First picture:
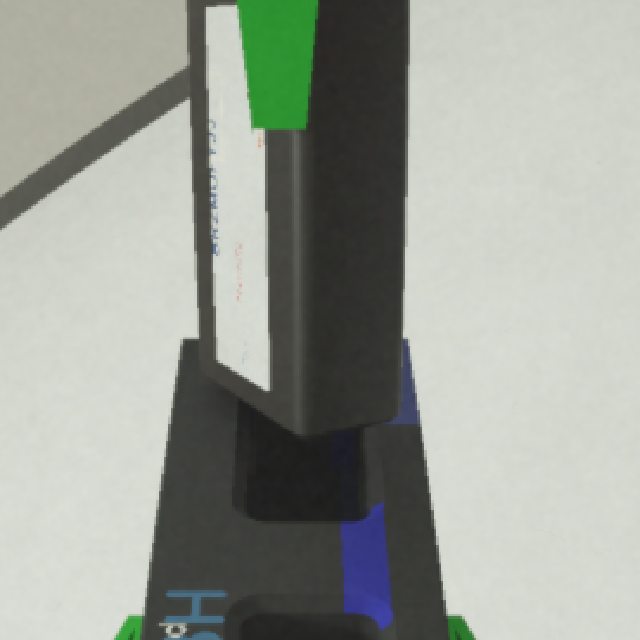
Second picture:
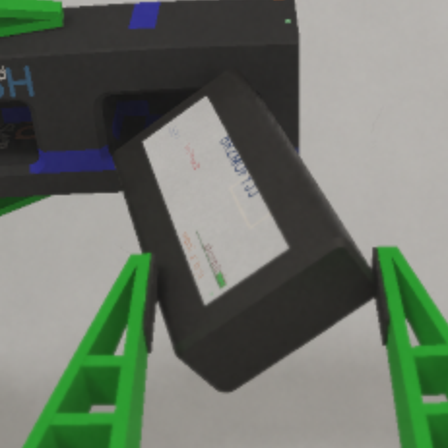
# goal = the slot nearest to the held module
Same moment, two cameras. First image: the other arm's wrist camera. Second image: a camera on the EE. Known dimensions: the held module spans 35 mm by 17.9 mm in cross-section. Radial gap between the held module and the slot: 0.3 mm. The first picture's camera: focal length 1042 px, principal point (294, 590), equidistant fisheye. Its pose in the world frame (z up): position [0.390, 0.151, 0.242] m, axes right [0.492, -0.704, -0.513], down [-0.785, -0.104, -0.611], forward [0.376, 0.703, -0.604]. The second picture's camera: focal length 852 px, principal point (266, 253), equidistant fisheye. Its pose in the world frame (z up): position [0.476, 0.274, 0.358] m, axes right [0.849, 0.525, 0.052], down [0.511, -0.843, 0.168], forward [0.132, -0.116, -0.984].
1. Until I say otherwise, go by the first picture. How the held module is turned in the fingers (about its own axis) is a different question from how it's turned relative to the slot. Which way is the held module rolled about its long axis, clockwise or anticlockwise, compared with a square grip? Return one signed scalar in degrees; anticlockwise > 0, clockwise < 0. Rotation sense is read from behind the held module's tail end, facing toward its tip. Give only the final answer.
30

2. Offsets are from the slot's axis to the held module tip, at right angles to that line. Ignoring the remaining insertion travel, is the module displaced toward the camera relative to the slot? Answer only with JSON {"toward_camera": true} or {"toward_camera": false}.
{"toward_camera": false}

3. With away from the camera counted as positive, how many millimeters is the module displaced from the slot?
3.2 mm

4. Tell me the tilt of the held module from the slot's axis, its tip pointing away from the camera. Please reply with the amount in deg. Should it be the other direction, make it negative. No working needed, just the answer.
-16

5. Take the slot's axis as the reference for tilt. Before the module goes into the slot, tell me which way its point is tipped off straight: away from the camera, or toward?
Toward

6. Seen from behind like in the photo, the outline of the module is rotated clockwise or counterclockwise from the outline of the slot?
counterclockwise
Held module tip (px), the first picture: (294, 395)
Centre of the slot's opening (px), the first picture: (307, 434)
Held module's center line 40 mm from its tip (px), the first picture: (292, 136)
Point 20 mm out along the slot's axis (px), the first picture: (308, 326)
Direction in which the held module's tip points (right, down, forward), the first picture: [0.01, 0.86, 0.52]
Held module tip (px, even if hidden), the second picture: (191, 133)
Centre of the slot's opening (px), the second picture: (179, 129)
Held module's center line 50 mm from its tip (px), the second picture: (256, 271)
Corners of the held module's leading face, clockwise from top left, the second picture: (113, 154), (232, 68), (267, 114), (153, 195)
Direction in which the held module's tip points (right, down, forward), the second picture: [-0.30, -0.61, 0.73]
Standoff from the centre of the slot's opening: 5.1 mm
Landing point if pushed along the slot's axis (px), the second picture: (192, 122)
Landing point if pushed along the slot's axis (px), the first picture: (294, 421)

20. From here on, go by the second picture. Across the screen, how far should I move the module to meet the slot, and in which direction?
2.9 mm to the left

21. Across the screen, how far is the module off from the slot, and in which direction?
2.9 mm to the right
